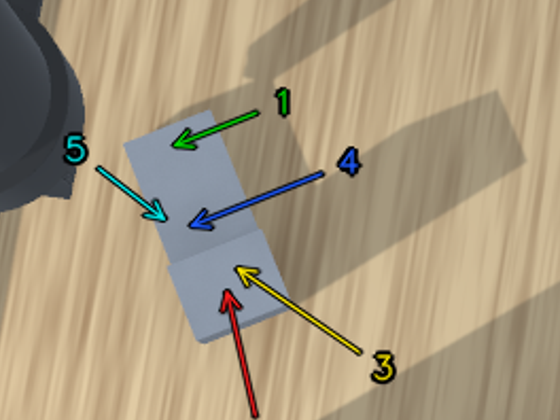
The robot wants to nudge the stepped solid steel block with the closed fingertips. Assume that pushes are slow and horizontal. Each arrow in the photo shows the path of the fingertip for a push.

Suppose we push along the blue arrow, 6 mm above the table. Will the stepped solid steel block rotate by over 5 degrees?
Yes.
